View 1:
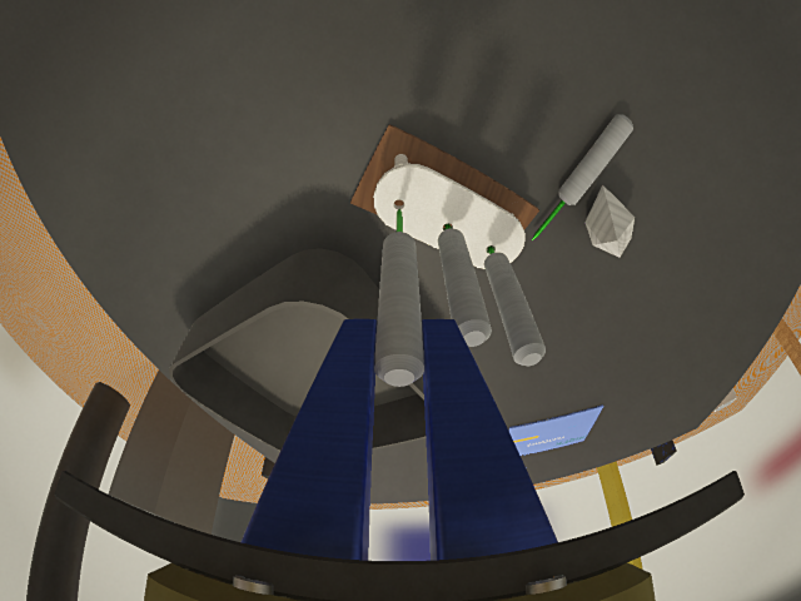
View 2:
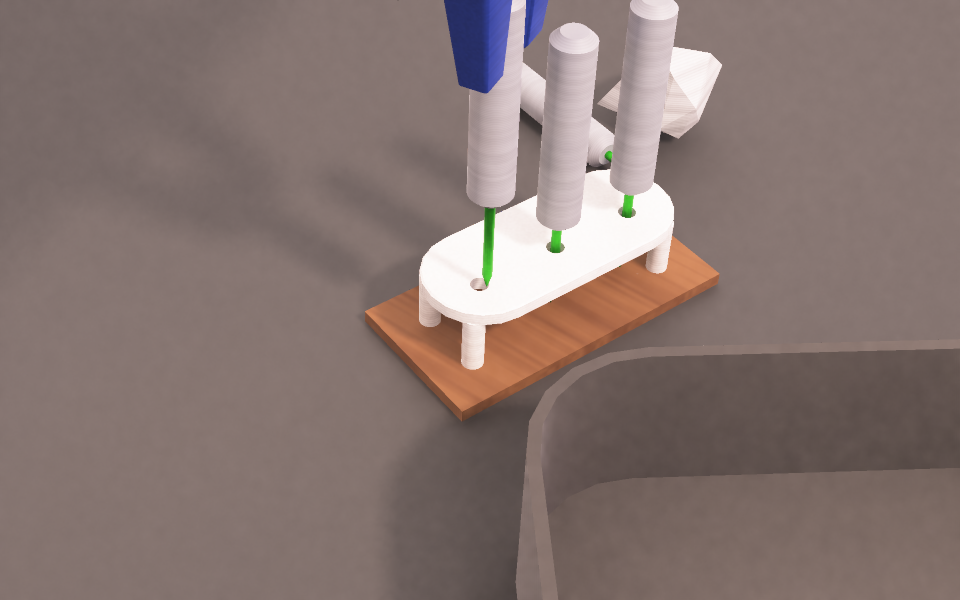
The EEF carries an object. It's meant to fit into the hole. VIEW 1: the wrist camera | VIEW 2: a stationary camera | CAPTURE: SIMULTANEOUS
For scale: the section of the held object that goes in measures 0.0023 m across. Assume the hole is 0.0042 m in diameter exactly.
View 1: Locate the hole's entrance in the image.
x=399, y=204
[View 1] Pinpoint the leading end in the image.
x=399, y=209
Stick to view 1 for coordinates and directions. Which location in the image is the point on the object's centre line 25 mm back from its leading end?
x=399, y=243
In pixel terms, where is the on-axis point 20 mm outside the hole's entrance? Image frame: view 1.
x=399, y=231
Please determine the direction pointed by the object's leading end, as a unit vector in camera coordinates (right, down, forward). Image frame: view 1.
[0.00, -0.66, 0.75]
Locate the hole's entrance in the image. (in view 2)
x=479, y=284
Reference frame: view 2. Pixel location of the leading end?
x=486, y=285
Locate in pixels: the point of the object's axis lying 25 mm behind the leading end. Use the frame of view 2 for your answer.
x=490, y=196
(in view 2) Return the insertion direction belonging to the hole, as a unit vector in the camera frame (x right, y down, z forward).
[-0.03, 0.72, 0.69]
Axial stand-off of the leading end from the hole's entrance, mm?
0 mm
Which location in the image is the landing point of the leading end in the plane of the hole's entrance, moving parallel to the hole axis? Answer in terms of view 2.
x=486, y=286
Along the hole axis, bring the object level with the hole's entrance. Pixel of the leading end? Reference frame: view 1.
x=399, y=208
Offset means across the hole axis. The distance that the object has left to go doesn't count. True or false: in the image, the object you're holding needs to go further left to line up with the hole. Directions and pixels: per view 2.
True
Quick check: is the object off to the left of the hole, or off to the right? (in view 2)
It's off to the right.
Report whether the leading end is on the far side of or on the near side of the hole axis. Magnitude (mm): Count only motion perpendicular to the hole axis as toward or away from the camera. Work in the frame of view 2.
1 mm to the near side
